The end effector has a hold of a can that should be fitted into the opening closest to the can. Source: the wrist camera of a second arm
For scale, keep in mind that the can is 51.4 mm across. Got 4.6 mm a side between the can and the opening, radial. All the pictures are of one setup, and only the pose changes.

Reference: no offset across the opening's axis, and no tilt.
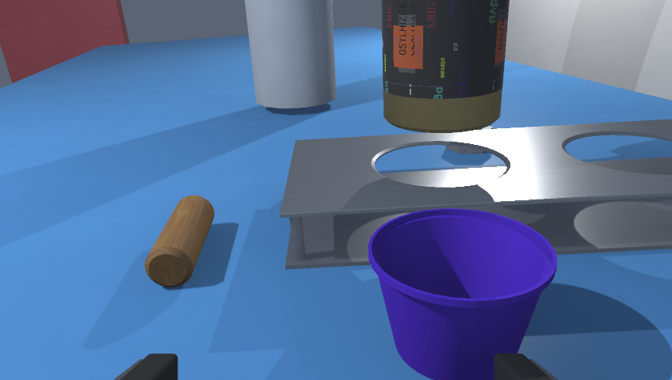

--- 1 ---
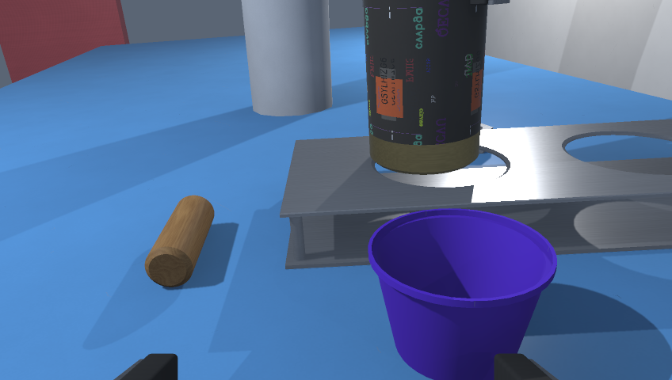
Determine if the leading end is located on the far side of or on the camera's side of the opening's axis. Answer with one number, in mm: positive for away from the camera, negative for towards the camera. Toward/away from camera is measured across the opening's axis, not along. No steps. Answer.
+5.1
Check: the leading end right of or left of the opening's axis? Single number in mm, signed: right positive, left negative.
-7.4
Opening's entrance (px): (439, 161)

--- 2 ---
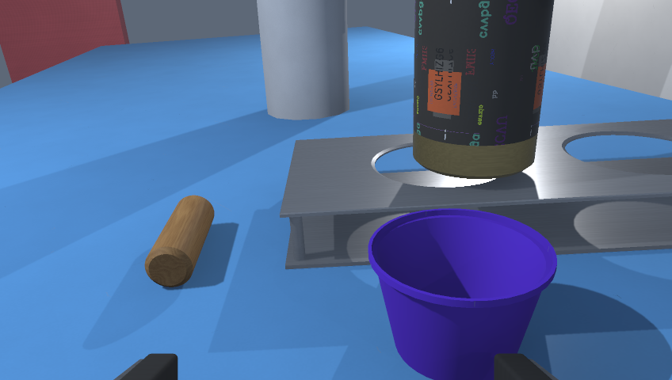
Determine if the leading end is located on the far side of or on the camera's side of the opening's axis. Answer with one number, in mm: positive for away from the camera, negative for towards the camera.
-9.9
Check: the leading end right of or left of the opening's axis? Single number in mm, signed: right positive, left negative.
+14.4
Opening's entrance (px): (439, 161)

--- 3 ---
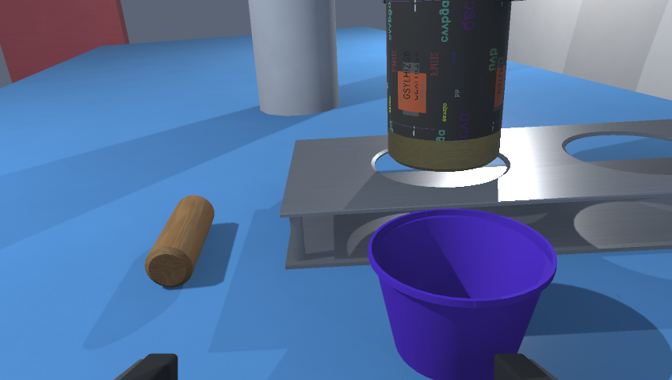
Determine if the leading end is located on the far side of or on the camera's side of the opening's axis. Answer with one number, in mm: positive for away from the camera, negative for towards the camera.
+3.9
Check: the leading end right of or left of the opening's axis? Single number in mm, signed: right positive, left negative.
+1.4
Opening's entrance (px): (439, 161)

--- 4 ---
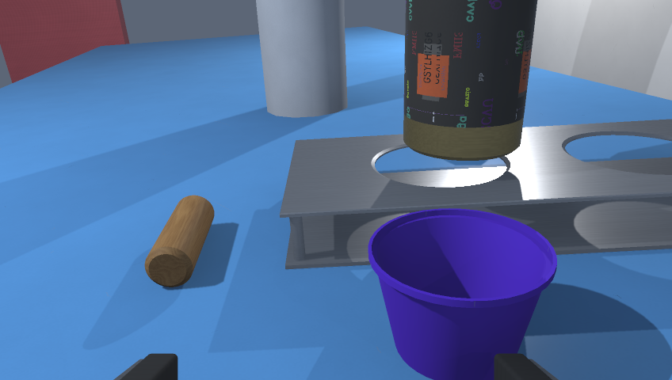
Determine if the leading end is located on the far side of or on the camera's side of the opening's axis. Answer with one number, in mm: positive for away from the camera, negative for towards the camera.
-2.1
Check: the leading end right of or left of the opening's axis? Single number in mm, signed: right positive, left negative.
+9.2
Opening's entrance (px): (439, 161)

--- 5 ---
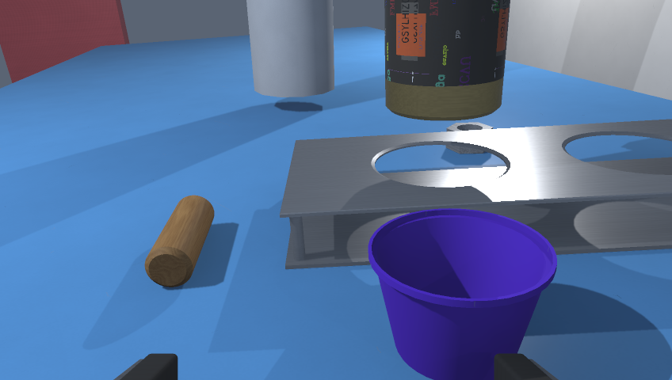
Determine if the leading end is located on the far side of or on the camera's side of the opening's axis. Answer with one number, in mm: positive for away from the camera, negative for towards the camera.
+3.6
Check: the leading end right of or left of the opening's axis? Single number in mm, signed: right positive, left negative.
+0.5
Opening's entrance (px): (439, 161)
